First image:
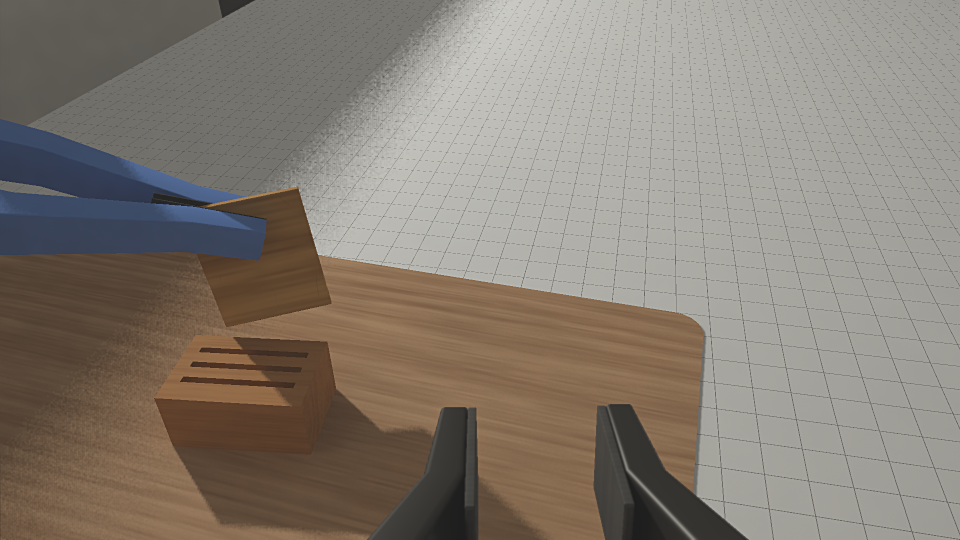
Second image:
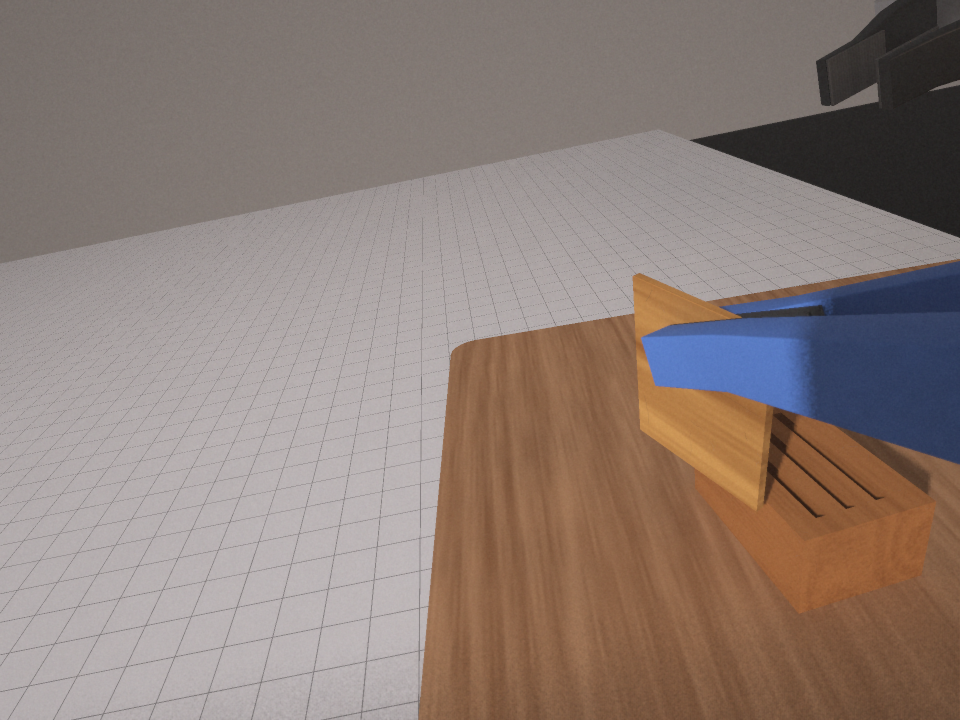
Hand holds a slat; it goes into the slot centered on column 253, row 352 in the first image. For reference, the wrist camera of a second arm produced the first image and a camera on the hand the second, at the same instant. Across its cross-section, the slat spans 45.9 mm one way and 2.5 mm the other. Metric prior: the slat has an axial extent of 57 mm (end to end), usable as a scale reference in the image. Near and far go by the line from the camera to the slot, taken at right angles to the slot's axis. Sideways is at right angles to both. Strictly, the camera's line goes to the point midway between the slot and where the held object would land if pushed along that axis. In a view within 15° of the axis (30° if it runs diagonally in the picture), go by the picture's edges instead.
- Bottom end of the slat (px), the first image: x=279, y=314
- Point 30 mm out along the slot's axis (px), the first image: x=238, y=294
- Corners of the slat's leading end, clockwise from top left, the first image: x=226, y=324, x=331, y=301, x=331, y=304, x=226, y=327
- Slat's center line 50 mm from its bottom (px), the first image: x=244, y=214
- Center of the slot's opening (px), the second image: x=769, y=467
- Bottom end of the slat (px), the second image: x=696, y=465
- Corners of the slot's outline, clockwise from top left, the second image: x=723, y=428, x=731, y=426, x=826, y=514, x=815, y=518
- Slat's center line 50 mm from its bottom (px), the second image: x=698, y=324
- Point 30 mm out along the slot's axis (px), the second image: x=772, y=381
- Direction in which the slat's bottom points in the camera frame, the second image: [0.18, 0.81, 0.56]
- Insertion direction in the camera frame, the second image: [0.18, 0.87, 0.46]
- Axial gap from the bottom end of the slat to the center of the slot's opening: 4.1 mm
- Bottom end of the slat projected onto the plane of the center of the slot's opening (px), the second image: x=696, y=476
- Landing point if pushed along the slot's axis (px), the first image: x=281, y=321
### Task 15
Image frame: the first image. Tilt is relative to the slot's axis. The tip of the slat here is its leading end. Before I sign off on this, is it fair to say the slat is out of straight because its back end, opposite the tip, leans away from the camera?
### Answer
Yes
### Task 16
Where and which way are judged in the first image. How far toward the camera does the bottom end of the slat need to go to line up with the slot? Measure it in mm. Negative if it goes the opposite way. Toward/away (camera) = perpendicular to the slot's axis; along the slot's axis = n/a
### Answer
16.2
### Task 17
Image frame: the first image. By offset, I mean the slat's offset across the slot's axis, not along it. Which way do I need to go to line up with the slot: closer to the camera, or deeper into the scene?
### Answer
Closer to the camera.
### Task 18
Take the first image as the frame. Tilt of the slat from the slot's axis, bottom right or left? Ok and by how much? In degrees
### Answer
Right, 5°
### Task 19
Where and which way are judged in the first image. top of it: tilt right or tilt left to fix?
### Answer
right
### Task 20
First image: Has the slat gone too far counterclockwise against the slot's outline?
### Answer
Yes
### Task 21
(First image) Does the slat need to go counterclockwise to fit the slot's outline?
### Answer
No
